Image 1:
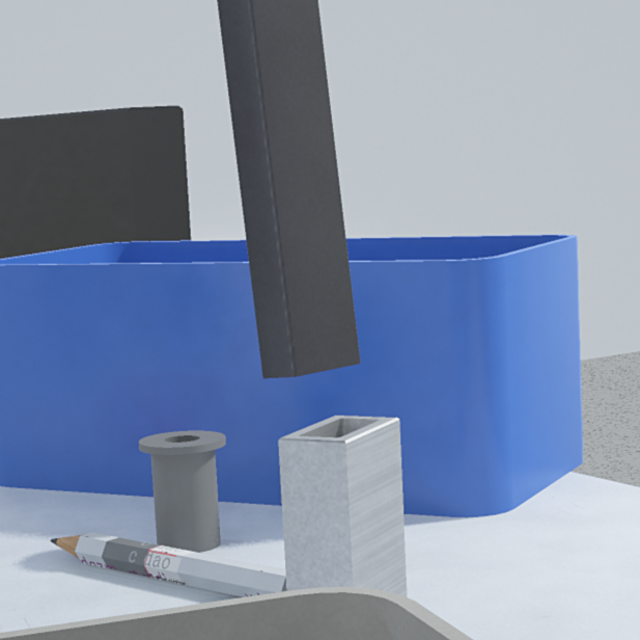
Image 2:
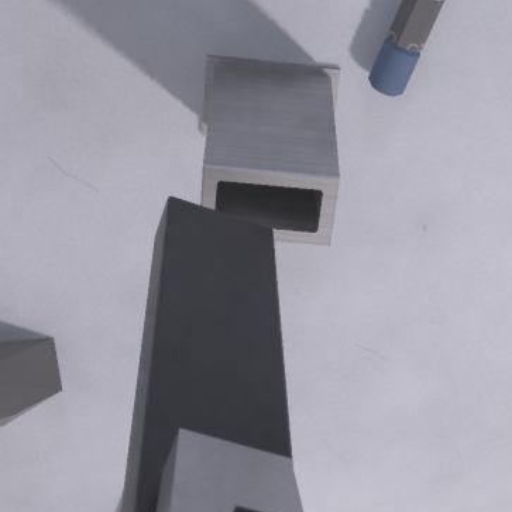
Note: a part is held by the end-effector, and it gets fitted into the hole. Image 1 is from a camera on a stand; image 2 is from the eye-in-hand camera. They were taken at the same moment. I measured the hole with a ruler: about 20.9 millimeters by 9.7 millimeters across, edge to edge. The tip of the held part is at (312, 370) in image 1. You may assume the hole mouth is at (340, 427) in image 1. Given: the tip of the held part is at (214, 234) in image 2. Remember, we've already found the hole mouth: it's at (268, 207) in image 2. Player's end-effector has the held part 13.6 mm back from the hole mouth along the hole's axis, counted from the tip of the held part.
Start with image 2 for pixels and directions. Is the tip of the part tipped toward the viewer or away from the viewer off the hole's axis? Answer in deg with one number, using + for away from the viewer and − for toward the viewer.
+5

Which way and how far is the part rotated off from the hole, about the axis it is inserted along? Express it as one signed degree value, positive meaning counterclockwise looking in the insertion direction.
-15°
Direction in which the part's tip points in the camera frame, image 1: [0.12, 0.99, 0.08]
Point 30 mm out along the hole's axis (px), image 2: (266, 289)
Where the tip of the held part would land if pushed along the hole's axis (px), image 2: (217, 199)
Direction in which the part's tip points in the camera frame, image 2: [-0.06, -0.54, 0.84]
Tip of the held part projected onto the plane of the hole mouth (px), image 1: (315, 436)
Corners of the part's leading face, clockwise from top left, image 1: (261, 378), (328, 365), (362, 363), (295, 377)
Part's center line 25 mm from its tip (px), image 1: (297, 248)
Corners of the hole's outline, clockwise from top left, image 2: (216, 180), (323, 190), (317, 233), (213, 223)

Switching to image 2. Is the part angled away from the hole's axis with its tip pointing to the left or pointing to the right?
Left

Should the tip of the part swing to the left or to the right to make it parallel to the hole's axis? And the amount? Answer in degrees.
2 degrees right

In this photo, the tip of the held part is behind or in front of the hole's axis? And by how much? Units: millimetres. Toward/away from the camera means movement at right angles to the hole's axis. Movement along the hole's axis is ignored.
1 mm in front

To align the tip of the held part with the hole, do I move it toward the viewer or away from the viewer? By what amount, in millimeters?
1 mm away
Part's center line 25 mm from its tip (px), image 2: (212, 297)

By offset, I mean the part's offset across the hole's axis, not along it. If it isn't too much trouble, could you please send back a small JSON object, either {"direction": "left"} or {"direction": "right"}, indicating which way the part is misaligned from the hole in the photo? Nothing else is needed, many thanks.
{"direction": "left"}

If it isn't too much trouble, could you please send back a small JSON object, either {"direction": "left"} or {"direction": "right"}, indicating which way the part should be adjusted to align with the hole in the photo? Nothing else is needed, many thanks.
{"direction": "right"}
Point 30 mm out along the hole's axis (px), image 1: (333, 285)

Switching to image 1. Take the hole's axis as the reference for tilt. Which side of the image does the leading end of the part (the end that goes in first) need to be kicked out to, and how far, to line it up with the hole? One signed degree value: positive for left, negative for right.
4°

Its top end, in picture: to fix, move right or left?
right

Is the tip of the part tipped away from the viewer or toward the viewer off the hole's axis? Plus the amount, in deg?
4 degrees toward

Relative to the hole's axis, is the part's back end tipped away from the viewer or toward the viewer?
Away
